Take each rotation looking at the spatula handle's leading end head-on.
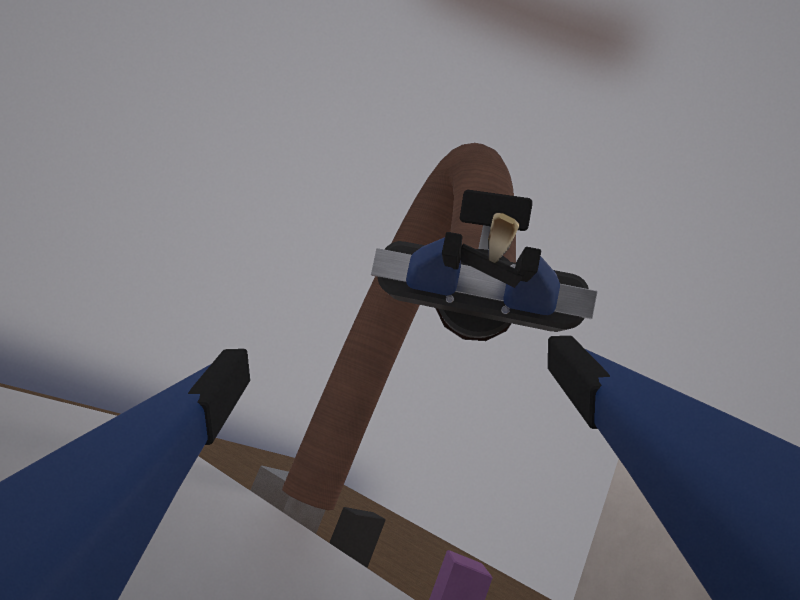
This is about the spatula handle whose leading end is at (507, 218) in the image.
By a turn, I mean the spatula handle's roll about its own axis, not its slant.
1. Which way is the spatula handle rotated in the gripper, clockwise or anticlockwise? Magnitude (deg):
16° clockwise

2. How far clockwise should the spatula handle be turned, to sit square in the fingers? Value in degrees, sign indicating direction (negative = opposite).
-16
